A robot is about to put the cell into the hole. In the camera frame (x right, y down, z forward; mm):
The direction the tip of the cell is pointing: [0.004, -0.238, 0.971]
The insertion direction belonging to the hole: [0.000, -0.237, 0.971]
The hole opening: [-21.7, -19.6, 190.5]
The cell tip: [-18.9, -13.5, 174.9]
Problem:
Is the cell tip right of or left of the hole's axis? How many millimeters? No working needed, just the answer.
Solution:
right, 2.9 mm

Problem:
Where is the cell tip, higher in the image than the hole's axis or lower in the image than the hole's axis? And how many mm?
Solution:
lower, 2.3 mm

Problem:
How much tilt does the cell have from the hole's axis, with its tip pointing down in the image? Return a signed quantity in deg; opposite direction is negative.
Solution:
-0.1
